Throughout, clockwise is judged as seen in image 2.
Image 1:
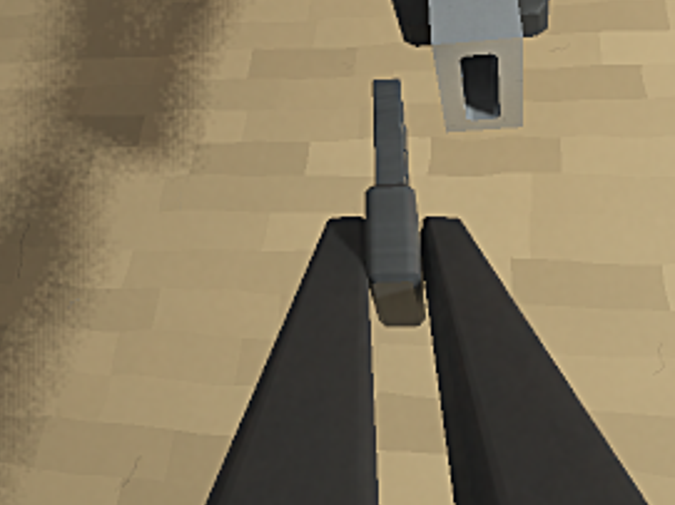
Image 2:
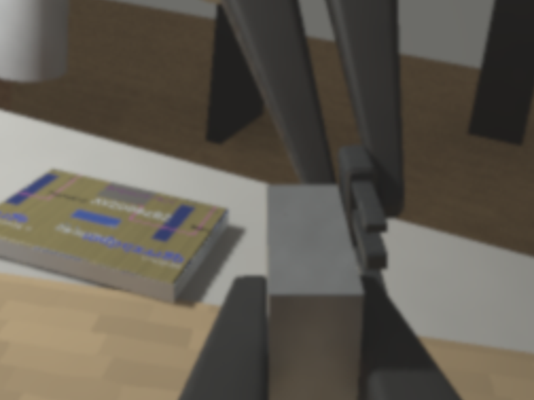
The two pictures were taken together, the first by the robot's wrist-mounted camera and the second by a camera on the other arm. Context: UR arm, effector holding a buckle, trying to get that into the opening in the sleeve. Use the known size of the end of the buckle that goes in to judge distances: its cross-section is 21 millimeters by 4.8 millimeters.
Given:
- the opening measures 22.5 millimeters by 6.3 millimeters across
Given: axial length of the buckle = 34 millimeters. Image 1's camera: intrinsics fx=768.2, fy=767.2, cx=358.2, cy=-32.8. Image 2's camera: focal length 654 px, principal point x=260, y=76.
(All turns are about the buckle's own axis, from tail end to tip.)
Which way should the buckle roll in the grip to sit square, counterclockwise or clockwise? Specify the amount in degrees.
7° counterclockwise

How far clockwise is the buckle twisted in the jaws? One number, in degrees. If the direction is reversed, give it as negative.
7
